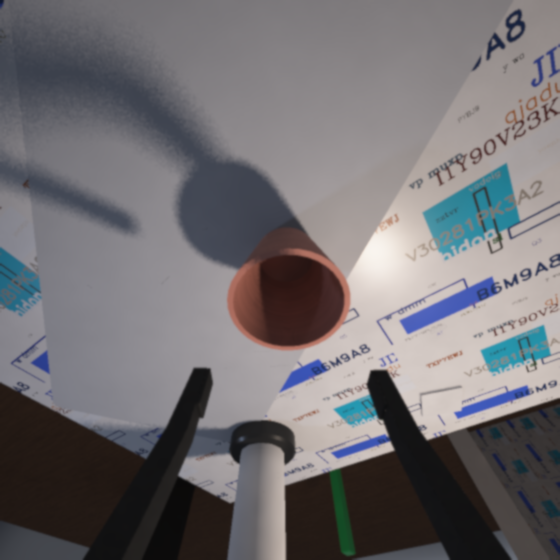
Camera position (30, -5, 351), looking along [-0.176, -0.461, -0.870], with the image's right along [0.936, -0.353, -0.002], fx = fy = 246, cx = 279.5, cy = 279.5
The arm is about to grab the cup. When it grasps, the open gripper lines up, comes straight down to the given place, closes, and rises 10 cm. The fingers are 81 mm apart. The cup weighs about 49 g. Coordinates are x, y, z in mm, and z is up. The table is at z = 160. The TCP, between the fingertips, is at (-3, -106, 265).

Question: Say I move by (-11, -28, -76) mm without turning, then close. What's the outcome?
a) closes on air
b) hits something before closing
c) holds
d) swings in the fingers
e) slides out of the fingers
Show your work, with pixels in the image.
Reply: Open fingertips: (238, 325) and (333, 326)
Their height above the table: 29 mm
Way in: clear.
Between the pads: nothing. They close 9 mm to the side of it.
Answer: a

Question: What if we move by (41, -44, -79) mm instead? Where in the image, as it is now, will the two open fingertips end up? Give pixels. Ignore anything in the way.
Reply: (301, 319) and (396, 320)

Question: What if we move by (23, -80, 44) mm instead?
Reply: (309, 538) and (471, 540)

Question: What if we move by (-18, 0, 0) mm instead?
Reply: (182, 383) and (334, 385)

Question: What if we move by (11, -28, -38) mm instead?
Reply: (259, 351) and (374, 353)

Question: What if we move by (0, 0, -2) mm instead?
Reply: (213, 371) and (367, 373)

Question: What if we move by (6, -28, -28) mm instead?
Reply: (250, 364) and (372, 366)

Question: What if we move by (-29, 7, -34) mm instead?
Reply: (179, 335) and (305, 336)

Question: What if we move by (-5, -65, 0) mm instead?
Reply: (254, 441) and (379, 442)
